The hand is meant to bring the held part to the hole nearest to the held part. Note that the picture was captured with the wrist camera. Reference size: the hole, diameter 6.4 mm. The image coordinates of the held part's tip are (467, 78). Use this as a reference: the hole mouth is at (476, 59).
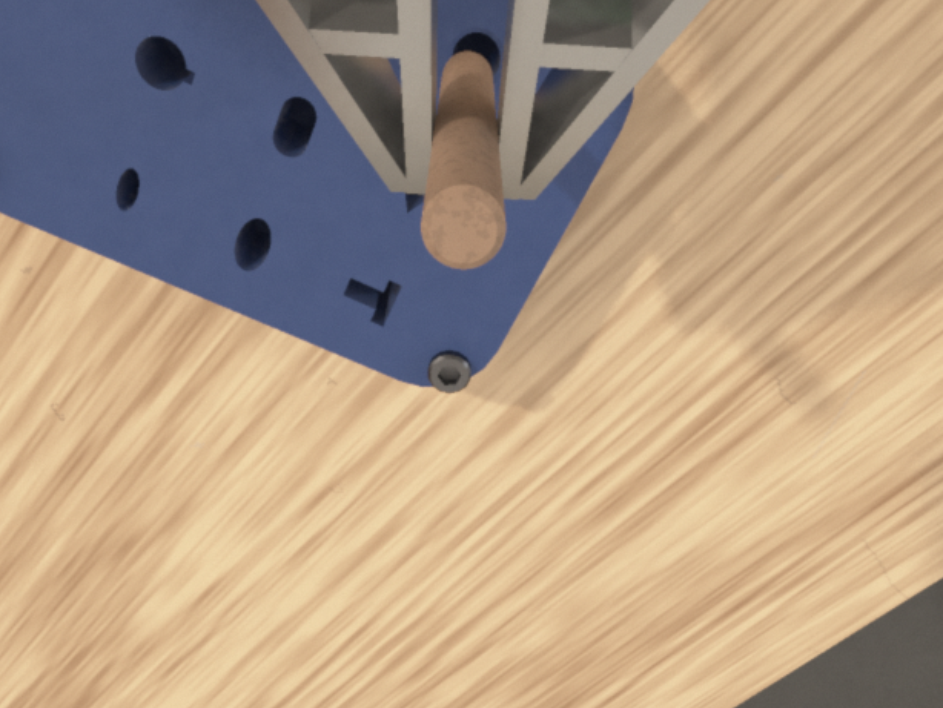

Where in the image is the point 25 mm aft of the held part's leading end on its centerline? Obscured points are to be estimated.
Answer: (466, 127)

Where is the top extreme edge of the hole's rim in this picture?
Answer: (476, 33)

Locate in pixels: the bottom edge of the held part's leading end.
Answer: (467, 99)

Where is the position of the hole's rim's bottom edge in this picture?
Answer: (476, 85)

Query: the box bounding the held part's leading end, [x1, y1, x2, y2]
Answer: [447, 56, 487, 99]

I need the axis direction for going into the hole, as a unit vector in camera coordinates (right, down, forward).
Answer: [0.02, -0.60, 0.80]

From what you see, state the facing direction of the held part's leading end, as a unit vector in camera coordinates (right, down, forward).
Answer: [0.01, -0.57, 0.82]

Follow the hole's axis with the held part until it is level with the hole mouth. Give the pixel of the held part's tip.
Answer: (468, 56)

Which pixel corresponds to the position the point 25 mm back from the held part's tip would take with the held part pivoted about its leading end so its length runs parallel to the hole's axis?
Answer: (463, 138)

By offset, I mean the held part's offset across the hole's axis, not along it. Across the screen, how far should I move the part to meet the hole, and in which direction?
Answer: 1.0 mm to the right

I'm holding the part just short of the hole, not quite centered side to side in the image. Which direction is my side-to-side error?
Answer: Leftward.

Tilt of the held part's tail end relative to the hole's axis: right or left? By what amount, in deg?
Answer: 0°

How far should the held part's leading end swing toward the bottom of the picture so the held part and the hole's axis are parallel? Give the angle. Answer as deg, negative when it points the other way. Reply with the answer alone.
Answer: -3

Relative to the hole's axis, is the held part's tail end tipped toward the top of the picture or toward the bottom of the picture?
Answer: Up
